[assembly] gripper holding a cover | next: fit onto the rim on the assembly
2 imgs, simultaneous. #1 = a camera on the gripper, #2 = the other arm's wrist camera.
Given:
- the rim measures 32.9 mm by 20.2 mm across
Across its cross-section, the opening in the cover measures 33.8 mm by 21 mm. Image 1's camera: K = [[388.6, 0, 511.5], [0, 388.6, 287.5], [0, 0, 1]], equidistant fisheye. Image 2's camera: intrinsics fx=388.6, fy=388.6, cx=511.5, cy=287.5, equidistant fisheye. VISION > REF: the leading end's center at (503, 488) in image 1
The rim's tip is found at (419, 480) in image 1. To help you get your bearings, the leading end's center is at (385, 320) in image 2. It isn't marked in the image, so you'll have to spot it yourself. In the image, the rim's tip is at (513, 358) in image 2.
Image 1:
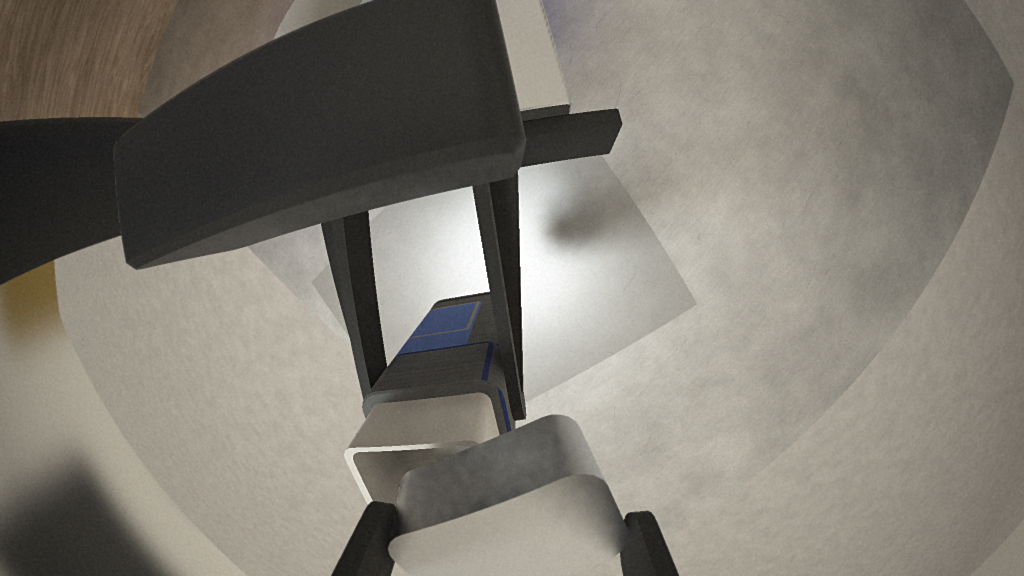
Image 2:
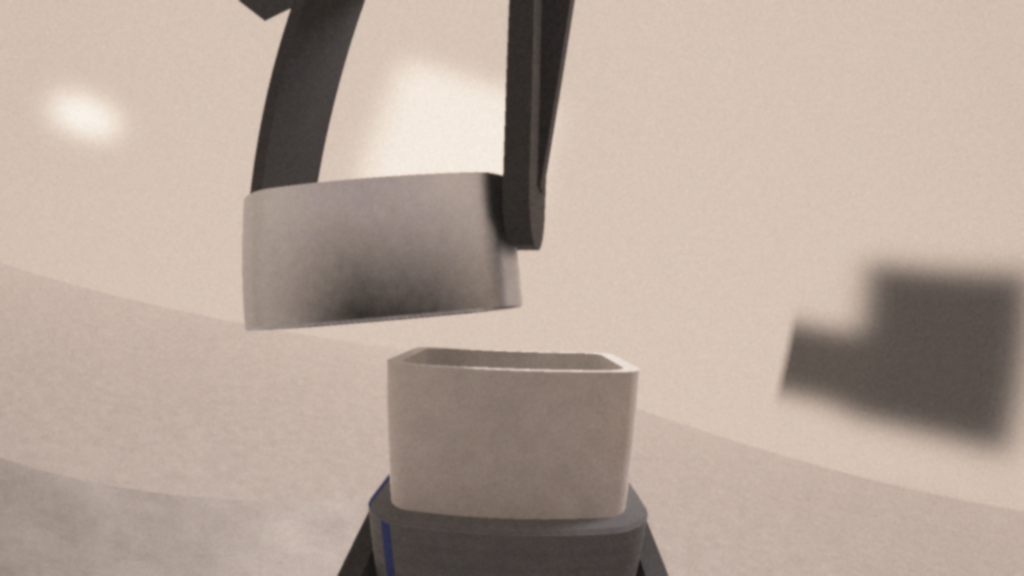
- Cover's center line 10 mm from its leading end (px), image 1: (508, 523)
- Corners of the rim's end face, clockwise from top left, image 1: (340, 448), (481, 438), (500, 506), (371, 510)
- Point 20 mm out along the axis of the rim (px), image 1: (397, 547)
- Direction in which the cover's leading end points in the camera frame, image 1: [-0.11, -0.23, 0.97]
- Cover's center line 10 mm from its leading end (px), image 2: (380, 254)
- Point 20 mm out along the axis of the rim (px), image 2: (518, 221)
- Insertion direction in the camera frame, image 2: [-0.03, 1.00, -0.04]
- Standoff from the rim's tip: 4.7 mm
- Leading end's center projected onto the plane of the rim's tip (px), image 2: (384, 351)
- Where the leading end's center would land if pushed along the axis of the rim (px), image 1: (504, 473)

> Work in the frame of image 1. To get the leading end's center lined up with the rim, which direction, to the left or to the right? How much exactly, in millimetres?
17.8 mm left

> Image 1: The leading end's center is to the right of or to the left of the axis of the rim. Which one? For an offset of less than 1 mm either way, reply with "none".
Right

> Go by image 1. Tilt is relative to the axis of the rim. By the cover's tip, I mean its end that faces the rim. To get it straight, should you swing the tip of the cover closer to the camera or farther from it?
closer

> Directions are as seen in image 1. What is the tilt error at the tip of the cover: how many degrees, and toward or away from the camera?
2.0° away from the camera

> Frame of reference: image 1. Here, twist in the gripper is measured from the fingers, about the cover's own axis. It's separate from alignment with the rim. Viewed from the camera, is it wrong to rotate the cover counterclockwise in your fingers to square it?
Yes

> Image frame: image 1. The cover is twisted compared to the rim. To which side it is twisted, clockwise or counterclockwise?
Counterclockwise

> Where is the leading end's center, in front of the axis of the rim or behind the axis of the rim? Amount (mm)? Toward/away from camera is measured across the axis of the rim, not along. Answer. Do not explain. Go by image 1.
7.6 mm in front

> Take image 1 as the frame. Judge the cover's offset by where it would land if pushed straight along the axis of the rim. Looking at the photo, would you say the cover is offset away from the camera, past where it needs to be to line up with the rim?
No

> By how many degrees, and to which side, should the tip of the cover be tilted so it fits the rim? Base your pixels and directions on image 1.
7.5° to the right

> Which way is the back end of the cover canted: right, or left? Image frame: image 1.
It's canted right.

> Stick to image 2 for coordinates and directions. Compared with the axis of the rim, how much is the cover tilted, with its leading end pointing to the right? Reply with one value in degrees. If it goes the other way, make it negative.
7.4

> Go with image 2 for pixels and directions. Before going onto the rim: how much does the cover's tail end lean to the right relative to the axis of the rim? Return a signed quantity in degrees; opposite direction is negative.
-7.4
